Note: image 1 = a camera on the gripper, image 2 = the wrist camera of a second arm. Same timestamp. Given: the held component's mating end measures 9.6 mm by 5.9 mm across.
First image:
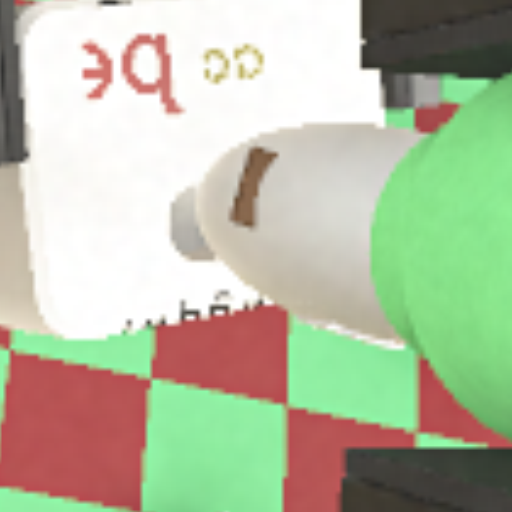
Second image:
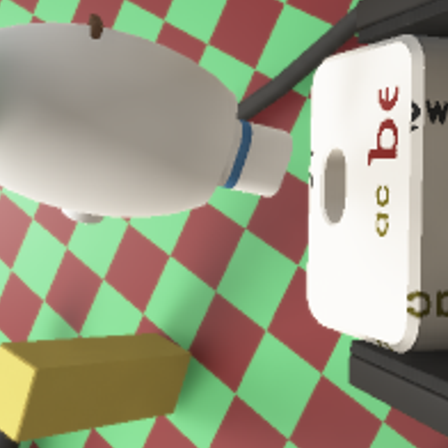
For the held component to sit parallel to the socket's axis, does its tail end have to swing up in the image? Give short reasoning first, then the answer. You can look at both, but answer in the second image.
Tip at (279, 164)
30 mm back along its center line: (68, 116)
If it were straight, that would be at (63, 156)
The difference has a component of 40.2 px up in the image
At about 7.86 px/mm, that's 40.2 / 7.86 = 5.1 mm
Its tail end leans asin(5.1 / 30) = 10° that way, so its tip points down in the image
Answer: no
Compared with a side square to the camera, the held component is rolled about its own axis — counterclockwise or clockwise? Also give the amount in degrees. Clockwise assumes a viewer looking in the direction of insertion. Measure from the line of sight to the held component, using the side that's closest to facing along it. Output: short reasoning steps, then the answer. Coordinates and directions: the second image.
Across its tip, its midline runs from (269, 193) to (290, 135)
Square to the camera, that would run from (272, 196) to (286, 133)
So it's rolled about 18° clockwise
Answer: 18° clockwise
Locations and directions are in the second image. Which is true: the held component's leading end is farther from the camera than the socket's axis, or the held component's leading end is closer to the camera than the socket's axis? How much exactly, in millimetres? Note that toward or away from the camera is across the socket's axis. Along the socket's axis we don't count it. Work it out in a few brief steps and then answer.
The second image: tip at (279, 164), socket at (332, 185)
The first image: tip at (245, 217), socket at (220, 220)
Let g be the gap along the axis, d the offset away from the second image's camera, and s the offset downward in the second image
s ≈ -2.7 mm
In the second image it looks 7.5 mm out along the axis: 0.89 g + 0.45 d + 0.01 s = 7.5
In the first image it looks -0.4 mm across the axis (down is positive): 0.99 d - 0.16 s = -0.4
Solving: g = 8.9 mm, d = -0.8 mm
Answer: 0.8 mm closer
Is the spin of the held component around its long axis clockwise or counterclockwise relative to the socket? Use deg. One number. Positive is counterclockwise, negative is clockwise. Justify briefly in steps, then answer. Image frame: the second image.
Across its tip, its midline runs from (269, 193) to (290, 135)
Matched to the socket, that would run from (273, 196) to (285, 133)
So it's rolled about 24° clockwise
Answer: -24
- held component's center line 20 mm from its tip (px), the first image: (342, 229)
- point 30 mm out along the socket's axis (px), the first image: (417, 230)
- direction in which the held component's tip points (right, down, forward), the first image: [-0.35, -0.06, 0.94]
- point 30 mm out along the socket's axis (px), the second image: (129, 179)
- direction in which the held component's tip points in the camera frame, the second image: [0.92, 0.20, 0.34]
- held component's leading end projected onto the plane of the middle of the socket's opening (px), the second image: (335, 166)
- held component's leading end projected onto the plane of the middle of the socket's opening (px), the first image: (194, 215)
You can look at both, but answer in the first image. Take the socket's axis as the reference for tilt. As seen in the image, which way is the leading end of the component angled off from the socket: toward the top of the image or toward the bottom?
top
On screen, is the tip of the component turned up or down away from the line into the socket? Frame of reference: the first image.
up
